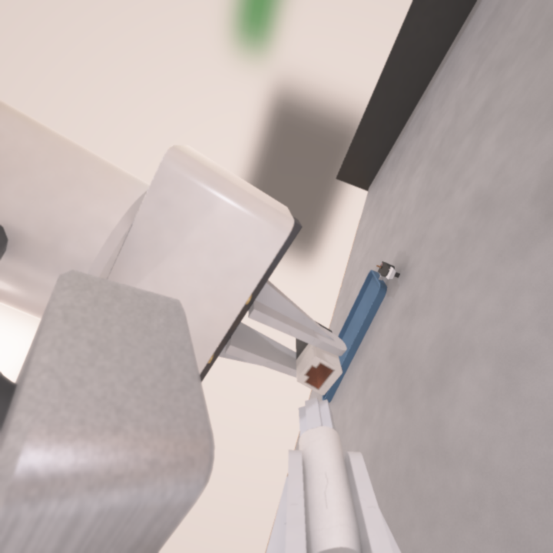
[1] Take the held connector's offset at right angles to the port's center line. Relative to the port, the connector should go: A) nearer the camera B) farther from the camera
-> B
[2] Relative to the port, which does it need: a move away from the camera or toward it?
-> away
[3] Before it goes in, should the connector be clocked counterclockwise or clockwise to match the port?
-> counterclockwise
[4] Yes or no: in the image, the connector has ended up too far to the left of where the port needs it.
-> Yes
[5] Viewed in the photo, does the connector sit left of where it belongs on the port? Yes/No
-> Yes
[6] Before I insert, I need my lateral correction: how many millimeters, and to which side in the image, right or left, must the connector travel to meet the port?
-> 3.4 mm, right
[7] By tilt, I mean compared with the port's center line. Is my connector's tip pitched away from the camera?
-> Yes.
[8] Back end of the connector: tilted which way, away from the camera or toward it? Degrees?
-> Toward the camera, 1.6°
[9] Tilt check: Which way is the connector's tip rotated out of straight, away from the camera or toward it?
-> The tip is rotated 1.6° away from the camera.
